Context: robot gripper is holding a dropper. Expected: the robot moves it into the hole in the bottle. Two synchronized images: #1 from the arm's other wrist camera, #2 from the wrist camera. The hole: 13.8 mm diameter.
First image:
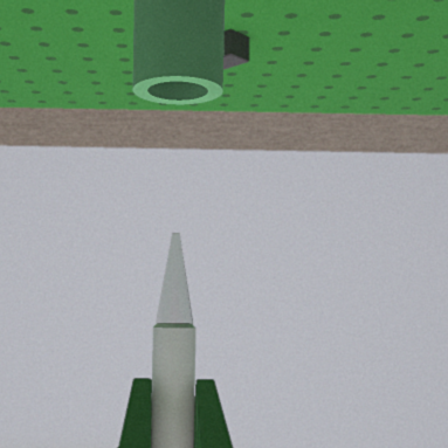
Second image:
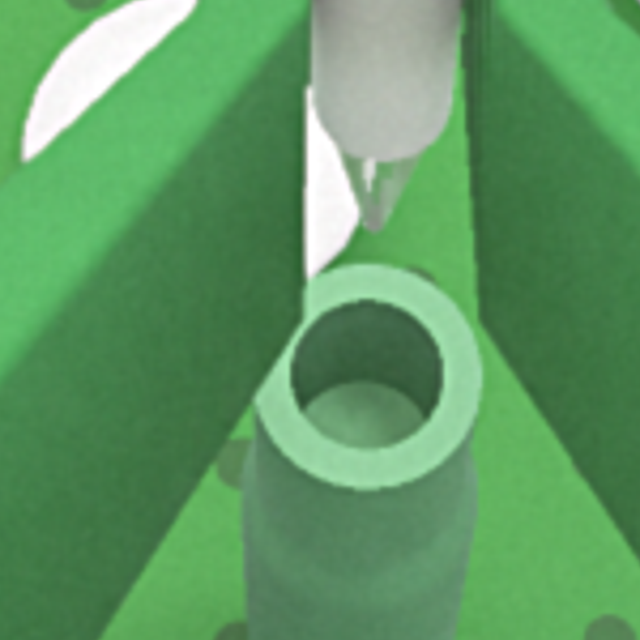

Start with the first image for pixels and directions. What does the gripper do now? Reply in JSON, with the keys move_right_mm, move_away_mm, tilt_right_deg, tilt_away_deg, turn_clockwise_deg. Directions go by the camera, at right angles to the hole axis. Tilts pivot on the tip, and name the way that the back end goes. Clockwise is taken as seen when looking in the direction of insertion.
{"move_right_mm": -0.2, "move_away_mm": -0.4, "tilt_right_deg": 0, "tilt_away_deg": 0, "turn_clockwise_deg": 0}
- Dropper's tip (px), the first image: [176, 233]
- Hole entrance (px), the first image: [177, 91]
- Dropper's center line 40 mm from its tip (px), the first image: [173, 404]
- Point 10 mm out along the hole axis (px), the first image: [176, 135]
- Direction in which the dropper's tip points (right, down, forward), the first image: [0.02, -1.00, -0.07]
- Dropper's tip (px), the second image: [373, 221]
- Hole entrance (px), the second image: [367, 373]
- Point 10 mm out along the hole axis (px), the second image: [369, 331]
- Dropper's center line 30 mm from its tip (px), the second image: [384, 43]
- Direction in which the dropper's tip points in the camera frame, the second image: [-0.03, 0.59, 0.80]
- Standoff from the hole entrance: 31.9 mm
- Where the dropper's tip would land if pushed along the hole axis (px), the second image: [364, 368]
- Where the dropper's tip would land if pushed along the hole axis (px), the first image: [178, 91]
